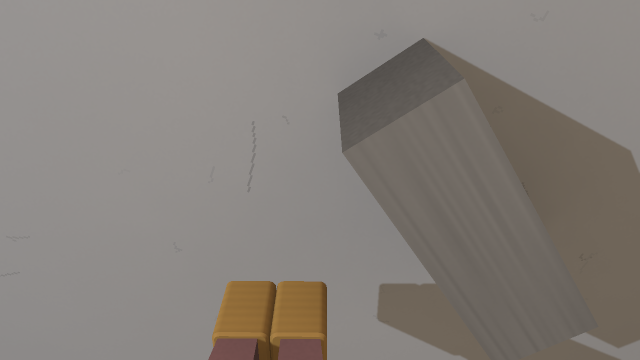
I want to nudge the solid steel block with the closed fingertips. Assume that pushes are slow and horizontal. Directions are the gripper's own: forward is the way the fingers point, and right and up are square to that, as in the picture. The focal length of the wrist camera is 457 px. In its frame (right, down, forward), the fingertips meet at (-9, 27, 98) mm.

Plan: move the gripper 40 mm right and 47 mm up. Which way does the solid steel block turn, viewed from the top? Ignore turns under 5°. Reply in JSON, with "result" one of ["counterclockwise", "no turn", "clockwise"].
{"result": "clockwise"}

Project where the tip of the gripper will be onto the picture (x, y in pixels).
(506, 91)
